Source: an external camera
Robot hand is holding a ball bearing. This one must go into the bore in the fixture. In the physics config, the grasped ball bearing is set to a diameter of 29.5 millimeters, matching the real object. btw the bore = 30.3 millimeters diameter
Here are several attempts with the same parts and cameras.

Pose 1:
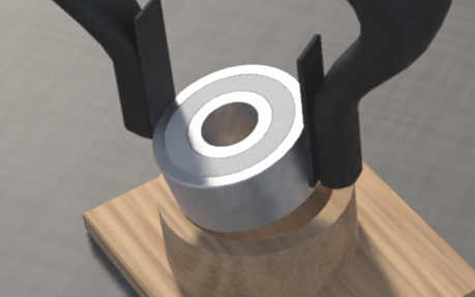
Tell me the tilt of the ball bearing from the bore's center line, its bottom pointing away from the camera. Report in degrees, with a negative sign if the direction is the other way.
2

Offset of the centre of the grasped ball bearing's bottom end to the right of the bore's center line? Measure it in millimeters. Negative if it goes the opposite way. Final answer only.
-0.6

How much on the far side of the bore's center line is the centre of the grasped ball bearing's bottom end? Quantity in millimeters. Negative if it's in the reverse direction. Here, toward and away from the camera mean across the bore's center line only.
-5.5
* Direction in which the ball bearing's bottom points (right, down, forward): [0.21, 0.71, 0.67]
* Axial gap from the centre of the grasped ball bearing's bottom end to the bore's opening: 9.1 mm

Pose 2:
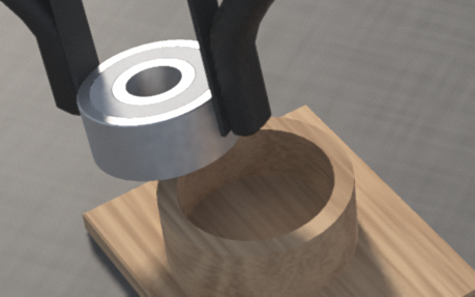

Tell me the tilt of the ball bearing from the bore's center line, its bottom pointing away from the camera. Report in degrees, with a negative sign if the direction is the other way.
-10

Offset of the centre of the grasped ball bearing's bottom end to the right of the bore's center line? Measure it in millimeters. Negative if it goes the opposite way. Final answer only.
-15.2

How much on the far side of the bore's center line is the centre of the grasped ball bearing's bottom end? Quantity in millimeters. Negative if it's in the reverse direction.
12.5
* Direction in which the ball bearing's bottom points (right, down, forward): [0.13, 0.86, 0.50]
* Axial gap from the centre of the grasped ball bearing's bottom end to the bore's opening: 4.2 mm

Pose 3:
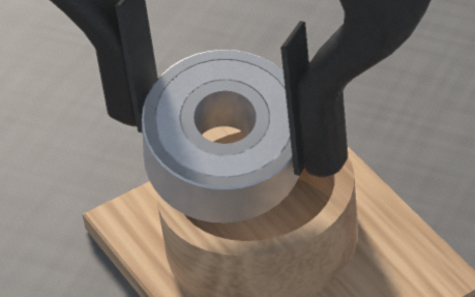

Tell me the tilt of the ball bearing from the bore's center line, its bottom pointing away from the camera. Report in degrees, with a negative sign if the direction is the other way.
17

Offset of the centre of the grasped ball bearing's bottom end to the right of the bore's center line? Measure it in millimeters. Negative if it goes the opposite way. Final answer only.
-5.1

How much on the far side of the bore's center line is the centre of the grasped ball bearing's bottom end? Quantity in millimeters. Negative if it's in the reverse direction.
-2.1
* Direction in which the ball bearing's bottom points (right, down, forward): [-0.14, 0.58, 0.80]
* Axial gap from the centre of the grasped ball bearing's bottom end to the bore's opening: 11.1 mm
